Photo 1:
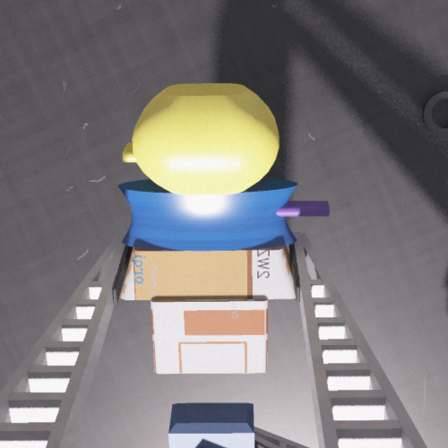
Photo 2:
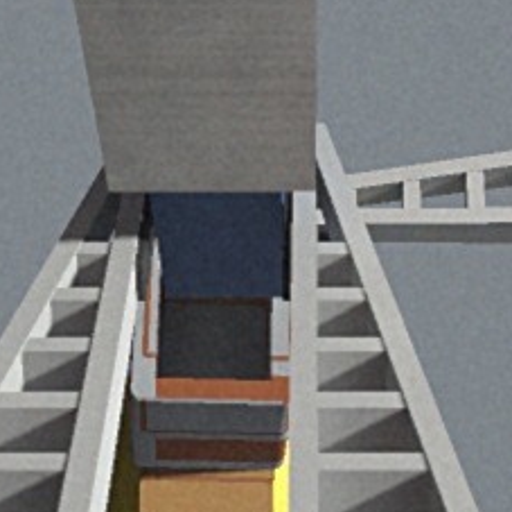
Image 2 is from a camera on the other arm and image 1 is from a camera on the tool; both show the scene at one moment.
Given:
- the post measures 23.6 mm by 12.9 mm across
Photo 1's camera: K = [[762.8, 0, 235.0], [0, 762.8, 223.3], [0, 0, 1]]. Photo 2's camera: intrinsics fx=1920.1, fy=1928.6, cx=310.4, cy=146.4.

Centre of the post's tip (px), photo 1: [211, 412]
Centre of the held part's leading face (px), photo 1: [212, 355]
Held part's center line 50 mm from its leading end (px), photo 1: [207, 181]
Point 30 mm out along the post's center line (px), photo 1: [208, 321]
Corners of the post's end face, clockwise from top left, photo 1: [178, 403], [246, 402], [246, 422], [175, 423]
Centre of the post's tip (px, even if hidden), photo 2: [228, 209]
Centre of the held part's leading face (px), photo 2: [215, 283]
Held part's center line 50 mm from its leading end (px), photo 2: [206, 440]
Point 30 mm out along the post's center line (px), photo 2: [237, 324]
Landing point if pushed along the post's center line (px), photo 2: [208, 212]
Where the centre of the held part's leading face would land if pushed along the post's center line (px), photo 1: [213, 407]
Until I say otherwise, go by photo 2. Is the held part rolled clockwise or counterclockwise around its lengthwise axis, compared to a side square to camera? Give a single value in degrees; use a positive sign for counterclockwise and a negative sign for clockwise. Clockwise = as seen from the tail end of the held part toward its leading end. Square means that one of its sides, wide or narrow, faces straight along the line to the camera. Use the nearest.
-1
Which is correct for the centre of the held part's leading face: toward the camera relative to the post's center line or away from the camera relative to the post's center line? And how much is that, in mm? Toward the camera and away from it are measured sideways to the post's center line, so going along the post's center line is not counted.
0 mm
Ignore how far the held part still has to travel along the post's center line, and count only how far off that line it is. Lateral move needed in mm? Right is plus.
2 mm
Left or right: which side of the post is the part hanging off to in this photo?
left
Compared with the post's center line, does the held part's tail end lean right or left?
Left
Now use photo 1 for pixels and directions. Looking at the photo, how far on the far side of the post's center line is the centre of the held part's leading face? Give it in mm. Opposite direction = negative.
2
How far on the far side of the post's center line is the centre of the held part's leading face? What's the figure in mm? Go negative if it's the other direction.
2
